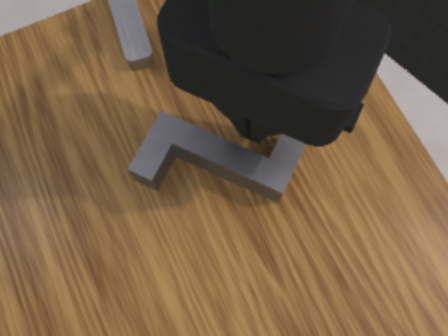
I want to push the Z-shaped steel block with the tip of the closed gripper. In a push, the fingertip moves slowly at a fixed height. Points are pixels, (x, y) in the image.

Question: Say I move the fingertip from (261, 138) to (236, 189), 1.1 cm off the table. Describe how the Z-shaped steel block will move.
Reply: It slides, and turns clockwise by about 30° (seen from above).
